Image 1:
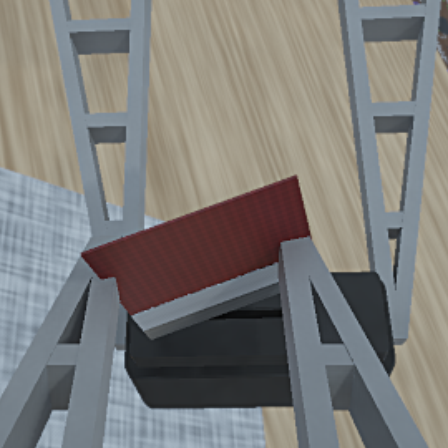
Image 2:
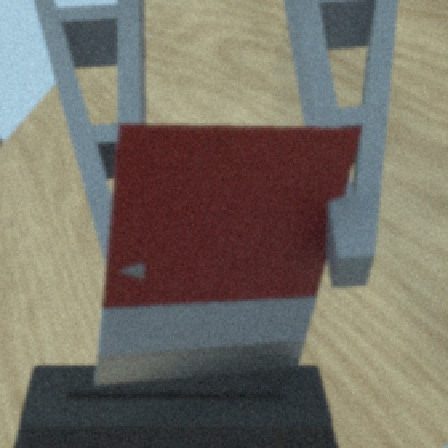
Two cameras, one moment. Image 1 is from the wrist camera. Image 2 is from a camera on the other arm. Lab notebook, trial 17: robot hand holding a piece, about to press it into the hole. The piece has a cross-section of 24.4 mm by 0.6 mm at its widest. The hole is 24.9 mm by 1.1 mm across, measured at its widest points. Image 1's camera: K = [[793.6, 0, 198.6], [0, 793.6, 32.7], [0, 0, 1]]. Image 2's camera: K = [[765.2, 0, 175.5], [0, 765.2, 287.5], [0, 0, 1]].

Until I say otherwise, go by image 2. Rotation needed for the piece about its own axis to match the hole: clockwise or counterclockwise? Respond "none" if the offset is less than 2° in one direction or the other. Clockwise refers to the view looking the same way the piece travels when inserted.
clockwise
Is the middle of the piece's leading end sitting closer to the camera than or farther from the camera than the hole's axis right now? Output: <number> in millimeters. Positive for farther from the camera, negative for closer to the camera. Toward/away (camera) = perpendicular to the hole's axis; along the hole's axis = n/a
0.1
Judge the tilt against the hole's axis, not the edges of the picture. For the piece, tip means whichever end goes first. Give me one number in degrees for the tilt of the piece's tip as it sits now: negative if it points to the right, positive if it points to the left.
+7°
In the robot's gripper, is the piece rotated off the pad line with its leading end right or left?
left
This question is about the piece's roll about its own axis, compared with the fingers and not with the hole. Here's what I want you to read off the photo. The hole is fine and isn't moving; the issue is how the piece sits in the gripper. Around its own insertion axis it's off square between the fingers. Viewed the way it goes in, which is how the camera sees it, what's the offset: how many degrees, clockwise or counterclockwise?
16 degrees counterclockwise
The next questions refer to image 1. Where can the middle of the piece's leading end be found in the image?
(235, 307)
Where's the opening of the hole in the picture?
(256, 313)
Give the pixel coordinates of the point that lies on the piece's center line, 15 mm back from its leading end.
(214, 266)
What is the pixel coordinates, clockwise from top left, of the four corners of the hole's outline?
(166, 311), (347, 307), (348, 315), (166, 319)
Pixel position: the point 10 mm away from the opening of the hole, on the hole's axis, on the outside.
(255, 288)
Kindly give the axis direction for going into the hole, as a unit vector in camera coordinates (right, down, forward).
[0.07, 0.60, 0.79]
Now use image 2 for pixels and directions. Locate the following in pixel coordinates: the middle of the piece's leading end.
(200, 374)
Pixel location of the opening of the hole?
(175, 393)
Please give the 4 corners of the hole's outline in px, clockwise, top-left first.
(69, 390), (282, 390), (283, 397), (68, 397)
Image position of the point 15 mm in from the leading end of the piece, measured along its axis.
(221, 261)
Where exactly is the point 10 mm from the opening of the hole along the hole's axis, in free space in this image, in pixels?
(175, 323)
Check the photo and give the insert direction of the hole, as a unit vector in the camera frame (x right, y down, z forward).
[0.00, 0.84, 0.54]
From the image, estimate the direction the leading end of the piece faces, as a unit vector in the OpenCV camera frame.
[-0.13, 0.83, 0.54]
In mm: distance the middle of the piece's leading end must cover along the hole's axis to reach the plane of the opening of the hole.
2.9 mm
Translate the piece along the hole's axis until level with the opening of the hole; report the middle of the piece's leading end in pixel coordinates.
(200, 393)
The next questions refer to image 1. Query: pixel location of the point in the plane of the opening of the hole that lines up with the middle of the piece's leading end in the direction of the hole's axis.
(236, 314)
